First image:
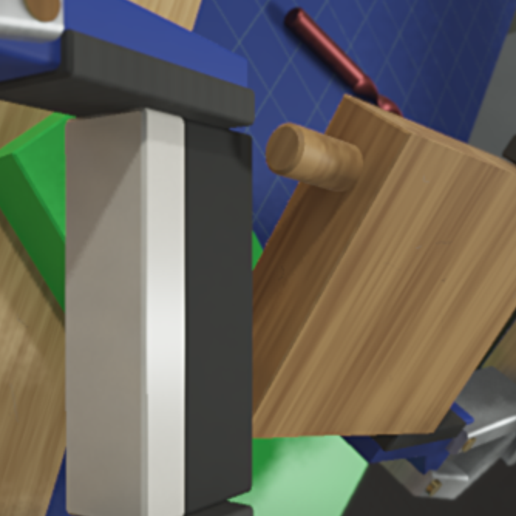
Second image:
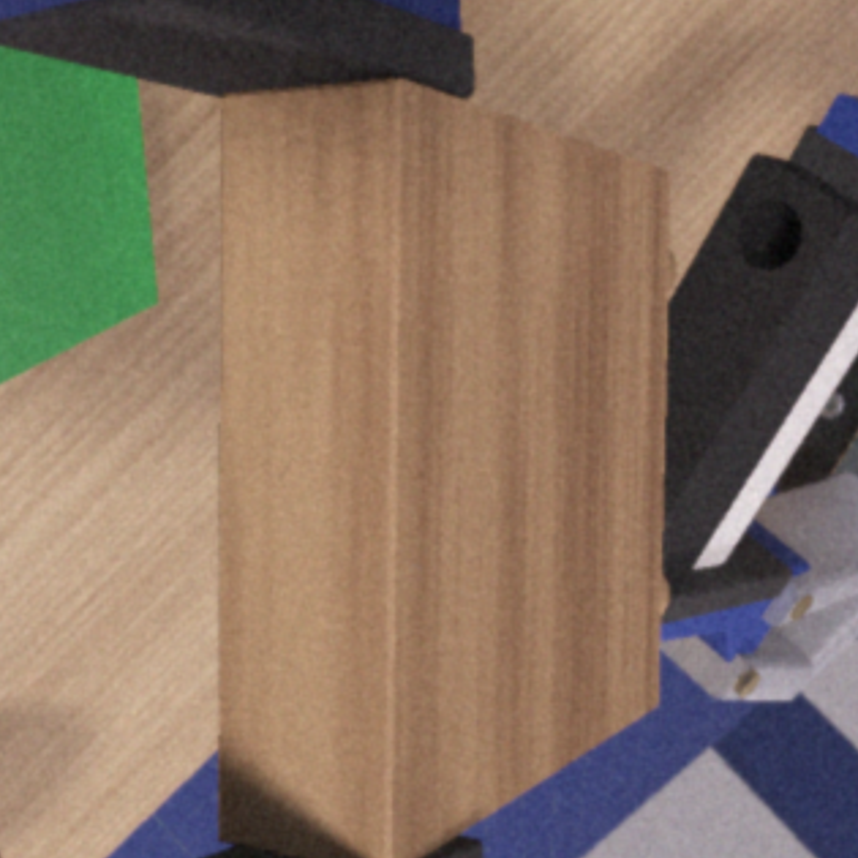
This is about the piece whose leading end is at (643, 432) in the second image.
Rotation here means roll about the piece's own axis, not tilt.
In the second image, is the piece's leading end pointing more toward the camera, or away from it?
Away

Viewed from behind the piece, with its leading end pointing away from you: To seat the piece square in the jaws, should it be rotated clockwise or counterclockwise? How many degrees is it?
Counterclockwise, 2.4 deg

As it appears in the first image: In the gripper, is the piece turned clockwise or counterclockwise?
Counterclockwise
